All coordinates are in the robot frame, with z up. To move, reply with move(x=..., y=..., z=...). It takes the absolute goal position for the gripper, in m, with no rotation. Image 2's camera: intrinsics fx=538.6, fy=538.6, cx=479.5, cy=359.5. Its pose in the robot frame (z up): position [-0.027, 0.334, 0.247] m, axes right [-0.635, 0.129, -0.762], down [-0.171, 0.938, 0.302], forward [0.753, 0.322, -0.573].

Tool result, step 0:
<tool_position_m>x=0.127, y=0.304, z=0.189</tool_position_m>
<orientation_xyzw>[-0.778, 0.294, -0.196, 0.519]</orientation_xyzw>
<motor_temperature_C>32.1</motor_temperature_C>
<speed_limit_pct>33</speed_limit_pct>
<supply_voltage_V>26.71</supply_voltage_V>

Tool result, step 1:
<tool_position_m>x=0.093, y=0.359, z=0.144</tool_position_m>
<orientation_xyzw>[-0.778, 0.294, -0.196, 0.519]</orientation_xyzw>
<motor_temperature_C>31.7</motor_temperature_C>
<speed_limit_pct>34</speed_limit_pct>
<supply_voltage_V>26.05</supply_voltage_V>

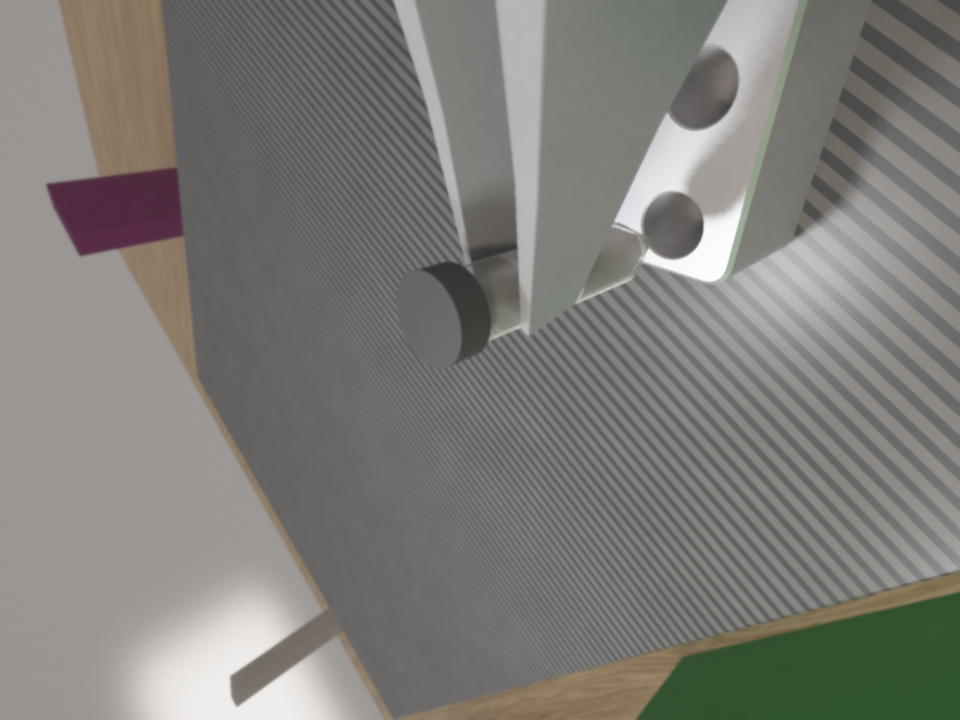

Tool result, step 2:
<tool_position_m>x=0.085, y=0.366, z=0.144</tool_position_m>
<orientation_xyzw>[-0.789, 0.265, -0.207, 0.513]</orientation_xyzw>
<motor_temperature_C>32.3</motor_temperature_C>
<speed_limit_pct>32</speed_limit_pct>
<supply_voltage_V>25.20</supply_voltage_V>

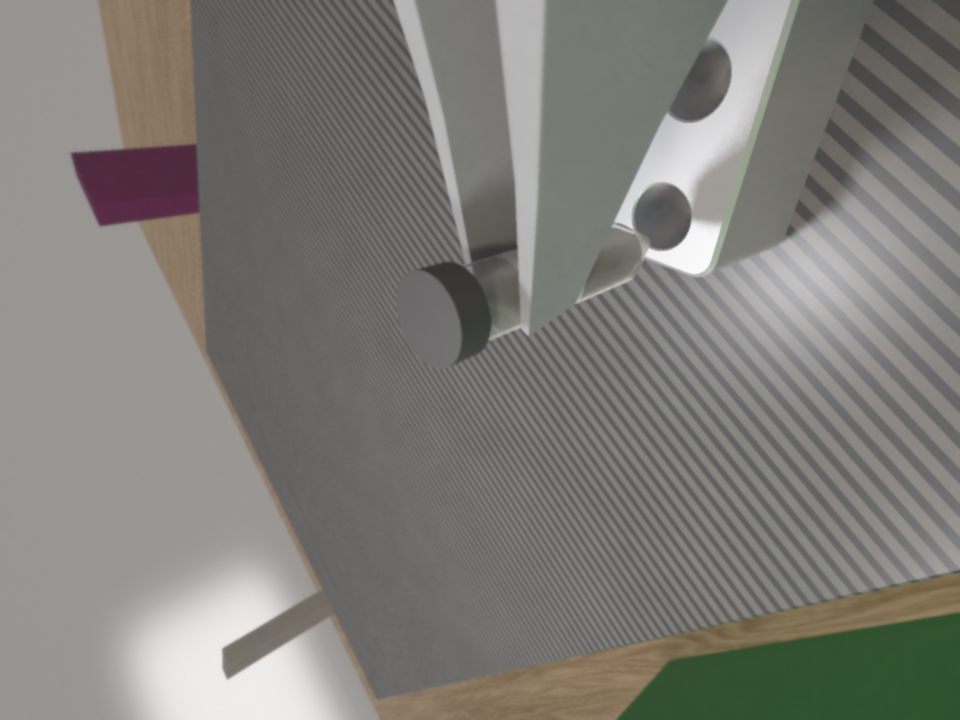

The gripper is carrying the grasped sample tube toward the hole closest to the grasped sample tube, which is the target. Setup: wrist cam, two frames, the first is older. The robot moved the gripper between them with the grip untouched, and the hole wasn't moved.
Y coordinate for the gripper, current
0.366
